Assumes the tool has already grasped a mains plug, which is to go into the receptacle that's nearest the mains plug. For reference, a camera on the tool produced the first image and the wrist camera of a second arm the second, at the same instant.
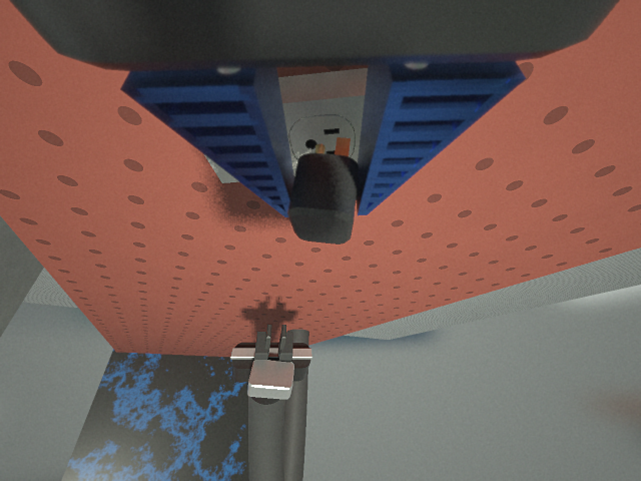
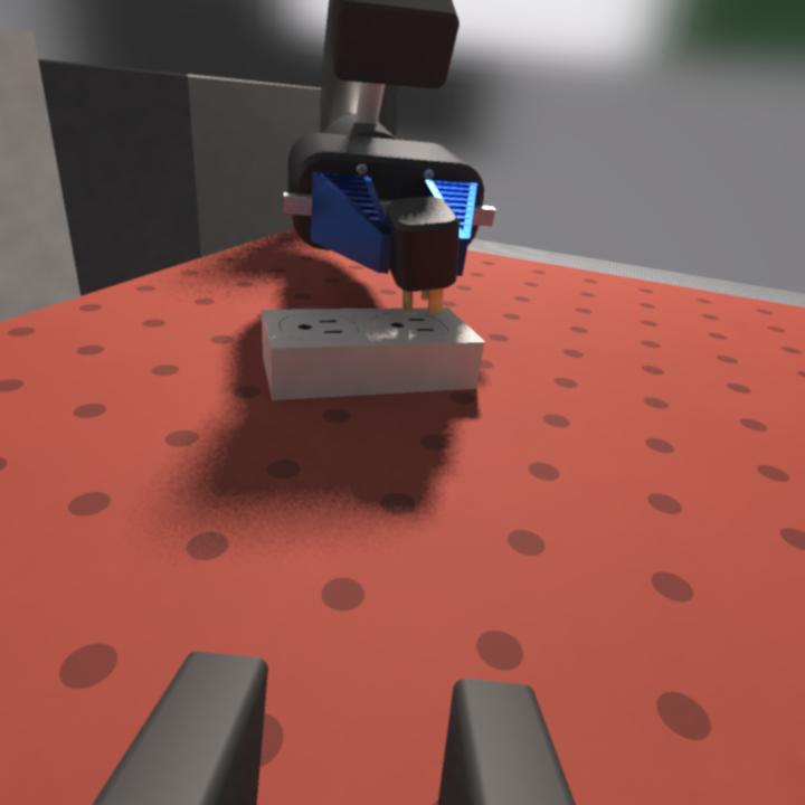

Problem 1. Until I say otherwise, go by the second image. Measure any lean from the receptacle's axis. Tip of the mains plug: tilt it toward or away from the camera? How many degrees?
Toward, 12°

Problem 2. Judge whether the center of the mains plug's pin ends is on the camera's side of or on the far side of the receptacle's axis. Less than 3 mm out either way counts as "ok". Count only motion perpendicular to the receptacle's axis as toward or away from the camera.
Far side

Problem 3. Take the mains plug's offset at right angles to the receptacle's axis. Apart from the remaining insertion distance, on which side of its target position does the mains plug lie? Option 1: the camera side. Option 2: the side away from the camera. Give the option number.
2

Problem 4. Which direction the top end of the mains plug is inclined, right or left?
It is inclined to the left.

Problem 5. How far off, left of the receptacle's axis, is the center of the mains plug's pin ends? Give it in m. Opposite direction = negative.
-0.004

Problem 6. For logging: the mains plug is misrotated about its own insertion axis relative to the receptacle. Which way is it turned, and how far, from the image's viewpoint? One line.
clockwise 4 degrees

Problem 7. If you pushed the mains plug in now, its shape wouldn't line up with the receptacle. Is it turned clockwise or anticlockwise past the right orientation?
It's turned clockwise past it.
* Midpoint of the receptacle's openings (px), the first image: (322, 143)
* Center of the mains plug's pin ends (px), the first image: (332, 147)
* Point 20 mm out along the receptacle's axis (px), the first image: (322, 171)
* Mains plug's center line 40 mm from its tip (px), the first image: (322, 221)
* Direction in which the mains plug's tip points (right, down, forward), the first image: [0.12, -0.93, 0.35]
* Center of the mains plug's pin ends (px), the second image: (420, 307)
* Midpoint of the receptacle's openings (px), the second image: (409, 324)
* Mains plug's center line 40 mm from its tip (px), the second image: (421, 221)
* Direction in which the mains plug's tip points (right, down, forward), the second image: [0.01, 0.77, 0.64]
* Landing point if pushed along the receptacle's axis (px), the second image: (418, 322)
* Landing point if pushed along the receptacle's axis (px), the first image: (332, 137)

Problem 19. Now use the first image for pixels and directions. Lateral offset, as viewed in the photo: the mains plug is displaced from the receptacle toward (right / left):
Right

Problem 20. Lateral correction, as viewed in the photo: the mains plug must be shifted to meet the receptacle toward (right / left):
Left

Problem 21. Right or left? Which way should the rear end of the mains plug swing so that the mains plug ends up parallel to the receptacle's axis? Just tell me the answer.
Right

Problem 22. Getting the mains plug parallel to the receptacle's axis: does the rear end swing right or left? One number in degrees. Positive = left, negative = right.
-8
